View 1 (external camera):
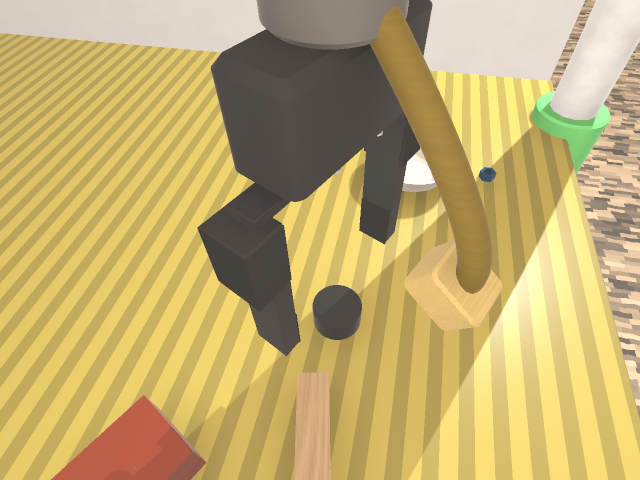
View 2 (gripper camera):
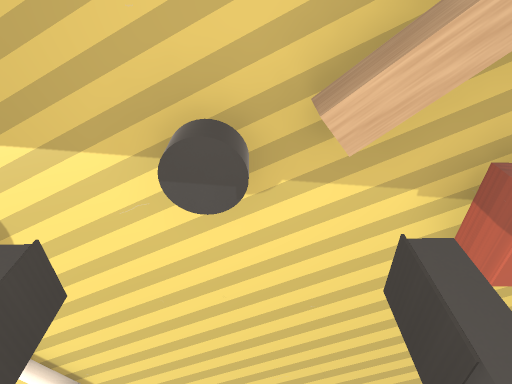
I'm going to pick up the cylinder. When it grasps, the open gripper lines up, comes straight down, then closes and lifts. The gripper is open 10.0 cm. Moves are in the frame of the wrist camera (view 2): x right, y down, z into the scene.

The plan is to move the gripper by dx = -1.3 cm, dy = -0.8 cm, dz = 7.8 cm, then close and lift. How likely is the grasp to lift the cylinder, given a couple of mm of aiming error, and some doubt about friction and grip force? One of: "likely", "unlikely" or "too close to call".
unlikely

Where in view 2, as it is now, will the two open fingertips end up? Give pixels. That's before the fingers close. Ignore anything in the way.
(120, 218) and (305, 216)

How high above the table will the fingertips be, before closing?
1.4 cm

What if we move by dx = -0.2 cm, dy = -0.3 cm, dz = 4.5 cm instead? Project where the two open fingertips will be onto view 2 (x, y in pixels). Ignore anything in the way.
(116, 238) and (343, 234)

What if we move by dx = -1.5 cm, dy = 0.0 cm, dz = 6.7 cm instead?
(108, 237) and (305, 234)
